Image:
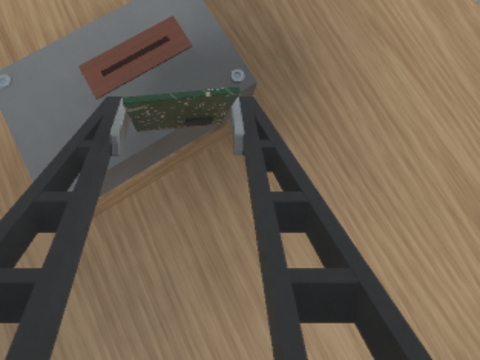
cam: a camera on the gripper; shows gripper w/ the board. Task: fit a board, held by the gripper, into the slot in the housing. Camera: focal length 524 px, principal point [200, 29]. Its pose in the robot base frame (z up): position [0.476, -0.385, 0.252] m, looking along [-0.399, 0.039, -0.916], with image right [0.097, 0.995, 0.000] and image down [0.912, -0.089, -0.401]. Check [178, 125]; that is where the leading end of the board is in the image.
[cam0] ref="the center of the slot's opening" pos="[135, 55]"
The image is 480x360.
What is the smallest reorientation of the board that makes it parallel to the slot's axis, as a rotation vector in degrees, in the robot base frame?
[2, -6, 0]

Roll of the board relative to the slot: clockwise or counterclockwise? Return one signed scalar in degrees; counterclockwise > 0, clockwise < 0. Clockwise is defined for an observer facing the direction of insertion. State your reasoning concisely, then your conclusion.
Across its tip, its midline runs from [137, 129] to [219, 121]
Matched to the slot, that would run from [142, 147] to [214, 104]
So it's rolled about 25° clockwise
Answer: -25

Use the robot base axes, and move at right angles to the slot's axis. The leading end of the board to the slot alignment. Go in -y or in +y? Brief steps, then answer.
Move right ≈ -8.4 mm, along [-0.18, 0.98, 0.00]
Move away from the camera ≈ 33.1 mm, along [-0.98, -0.18, 0.00]
y: -8.4 × 0.98 + 33.1 × -0.18 = -14.2 mm
Answer: -y

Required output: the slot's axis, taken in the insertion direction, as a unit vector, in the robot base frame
[0.00, 0.00, -1.00]

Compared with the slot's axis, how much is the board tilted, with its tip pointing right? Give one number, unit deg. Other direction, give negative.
-1

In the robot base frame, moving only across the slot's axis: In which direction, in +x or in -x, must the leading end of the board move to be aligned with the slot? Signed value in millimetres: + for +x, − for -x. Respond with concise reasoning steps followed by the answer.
Move right ≈ -8.4 mm, along [-0.18, 0.98, 0.00]
Move away from the camera ≈ 33.1 mm, along [-0.98, -0.18, 0.00]
x: -8.4 × -0.18 + 33.1 × -0.98 = -30.9 mm
Answer: -30.9

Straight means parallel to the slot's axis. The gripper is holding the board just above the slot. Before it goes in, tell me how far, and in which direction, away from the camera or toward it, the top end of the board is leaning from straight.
6 degrees, toward the camera

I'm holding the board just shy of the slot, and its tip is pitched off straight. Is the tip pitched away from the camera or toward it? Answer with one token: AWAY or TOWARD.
AWAY

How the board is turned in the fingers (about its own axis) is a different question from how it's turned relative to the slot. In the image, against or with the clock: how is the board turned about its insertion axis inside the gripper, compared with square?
against the clock

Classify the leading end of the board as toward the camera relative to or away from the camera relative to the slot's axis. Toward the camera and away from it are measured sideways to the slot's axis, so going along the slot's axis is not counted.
toward

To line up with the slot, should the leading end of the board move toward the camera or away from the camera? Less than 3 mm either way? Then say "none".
away

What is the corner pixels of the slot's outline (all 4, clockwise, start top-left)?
[101, 71], [167, 35], [169, 40], [103, 76]

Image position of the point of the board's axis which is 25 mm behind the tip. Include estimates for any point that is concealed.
[179, 114]

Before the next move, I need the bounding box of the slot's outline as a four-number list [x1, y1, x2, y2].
[101, 35, 169, 76]

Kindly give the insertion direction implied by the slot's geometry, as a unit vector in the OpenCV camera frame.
[0.00, 0.40, 0.92]

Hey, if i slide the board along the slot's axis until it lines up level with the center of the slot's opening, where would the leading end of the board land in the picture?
[179, 133]

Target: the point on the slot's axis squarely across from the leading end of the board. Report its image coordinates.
[132, 44]
